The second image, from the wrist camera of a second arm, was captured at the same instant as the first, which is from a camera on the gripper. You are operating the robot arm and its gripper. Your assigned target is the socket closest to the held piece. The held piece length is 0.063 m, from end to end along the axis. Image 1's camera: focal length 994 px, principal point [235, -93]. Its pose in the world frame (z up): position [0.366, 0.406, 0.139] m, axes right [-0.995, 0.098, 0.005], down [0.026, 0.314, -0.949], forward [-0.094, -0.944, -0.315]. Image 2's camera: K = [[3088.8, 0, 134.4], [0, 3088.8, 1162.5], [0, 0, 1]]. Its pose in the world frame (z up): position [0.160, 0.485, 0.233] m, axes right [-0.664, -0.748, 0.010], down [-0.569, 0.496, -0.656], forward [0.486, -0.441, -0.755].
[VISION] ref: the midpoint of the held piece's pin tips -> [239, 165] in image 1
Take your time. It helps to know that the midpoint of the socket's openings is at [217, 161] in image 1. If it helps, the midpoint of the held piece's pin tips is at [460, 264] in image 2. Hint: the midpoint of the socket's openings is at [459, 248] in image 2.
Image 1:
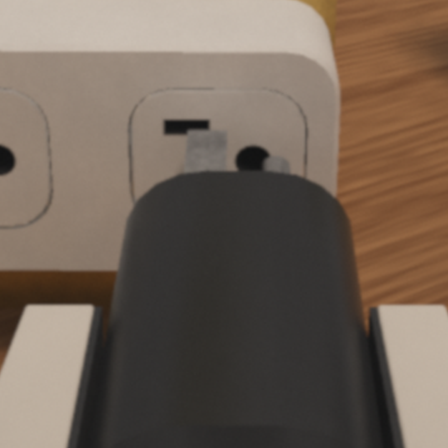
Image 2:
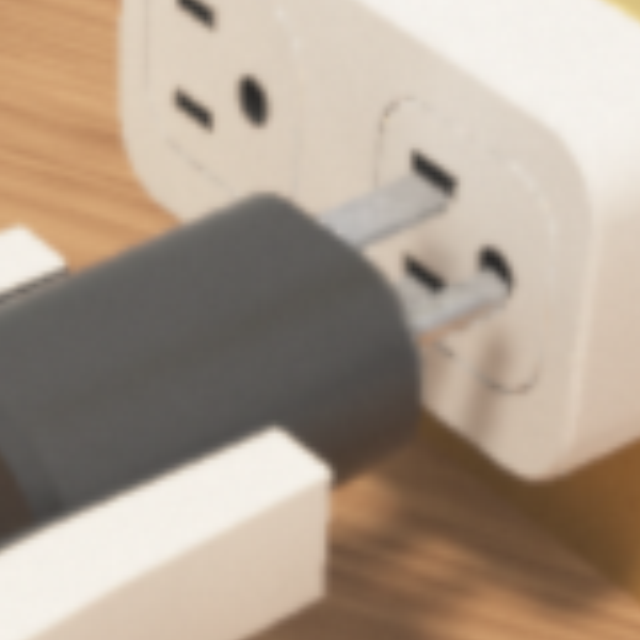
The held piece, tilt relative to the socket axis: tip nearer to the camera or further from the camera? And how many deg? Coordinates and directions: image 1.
nearer, 3°

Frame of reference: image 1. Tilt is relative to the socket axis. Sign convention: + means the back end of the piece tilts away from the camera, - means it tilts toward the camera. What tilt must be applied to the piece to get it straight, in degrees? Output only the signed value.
-3

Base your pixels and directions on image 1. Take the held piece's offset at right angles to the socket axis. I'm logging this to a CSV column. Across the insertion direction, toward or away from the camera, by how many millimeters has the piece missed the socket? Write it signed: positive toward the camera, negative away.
1

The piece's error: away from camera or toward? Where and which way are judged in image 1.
Toward the camera.

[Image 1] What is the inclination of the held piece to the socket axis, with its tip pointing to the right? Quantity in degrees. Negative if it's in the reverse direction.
1

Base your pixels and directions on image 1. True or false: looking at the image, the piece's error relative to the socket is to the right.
True

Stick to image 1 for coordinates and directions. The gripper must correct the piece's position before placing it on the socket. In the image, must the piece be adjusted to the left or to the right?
To the left
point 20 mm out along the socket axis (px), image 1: [215, 236]
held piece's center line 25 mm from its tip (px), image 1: [237, 274]
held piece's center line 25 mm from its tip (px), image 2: [273, 351]
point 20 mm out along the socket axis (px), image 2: [313, 309]
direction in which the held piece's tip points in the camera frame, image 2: [0.82, -0.46, 0.35]
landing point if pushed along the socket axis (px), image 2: [481, 255]
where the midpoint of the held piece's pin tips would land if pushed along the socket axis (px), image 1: [239, 156]

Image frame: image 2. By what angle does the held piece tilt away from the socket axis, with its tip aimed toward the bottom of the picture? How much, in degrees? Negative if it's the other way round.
-2

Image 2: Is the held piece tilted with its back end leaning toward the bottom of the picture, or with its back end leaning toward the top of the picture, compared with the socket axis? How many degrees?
down, 2°
